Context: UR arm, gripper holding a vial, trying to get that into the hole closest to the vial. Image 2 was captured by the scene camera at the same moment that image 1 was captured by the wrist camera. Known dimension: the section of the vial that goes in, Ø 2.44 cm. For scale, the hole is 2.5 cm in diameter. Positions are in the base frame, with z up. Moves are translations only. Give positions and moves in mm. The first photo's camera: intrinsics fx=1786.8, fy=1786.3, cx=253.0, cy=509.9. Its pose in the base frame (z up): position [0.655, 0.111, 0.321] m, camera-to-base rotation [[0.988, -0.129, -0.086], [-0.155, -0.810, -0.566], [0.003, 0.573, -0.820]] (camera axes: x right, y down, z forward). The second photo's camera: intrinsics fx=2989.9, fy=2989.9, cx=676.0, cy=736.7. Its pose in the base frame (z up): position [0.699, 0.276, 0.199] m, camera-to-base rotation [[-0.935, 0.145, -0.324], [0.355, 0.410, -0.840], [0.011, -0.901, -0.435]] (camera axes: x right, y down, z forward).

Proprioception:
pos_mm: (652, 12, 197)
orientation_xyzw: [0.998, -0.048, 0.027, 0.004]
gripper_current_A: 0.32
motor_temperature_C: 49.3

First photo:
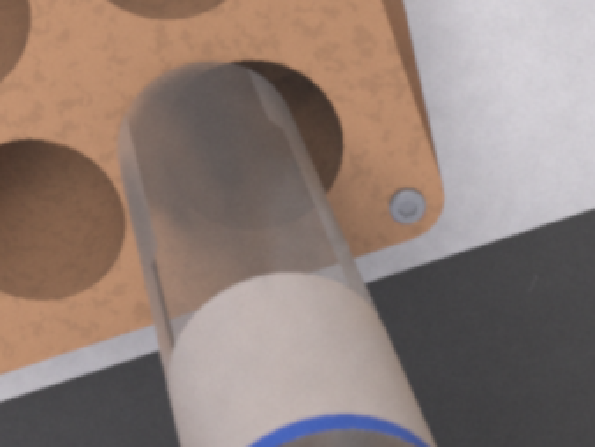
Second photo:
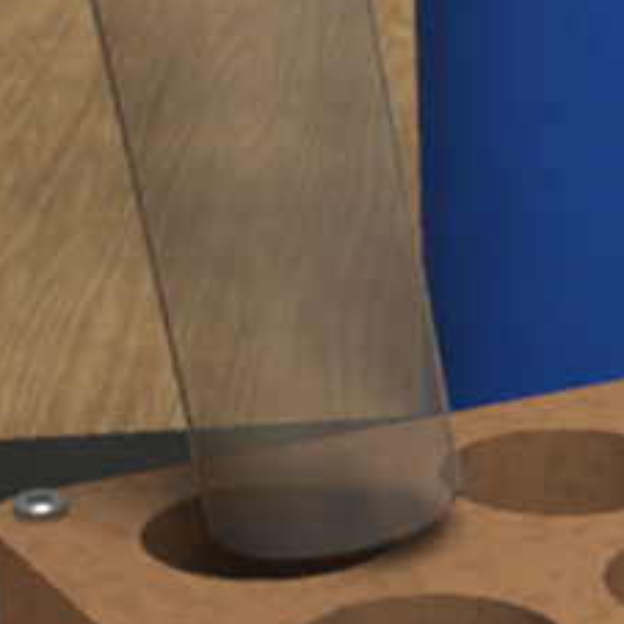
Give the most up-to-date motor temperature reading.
49.3 C
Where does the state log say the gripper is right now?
(652, 12, 197)
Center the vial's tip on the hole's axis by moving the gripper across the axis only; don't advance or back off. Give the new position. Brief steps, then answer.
Now at (652, 12, 197)
Move by (6, -2, 0)
x: 652 + 6 = 658
y: 12 - 2 = 10
z: 197 + 0 = 197
=> (658, 10, 197)
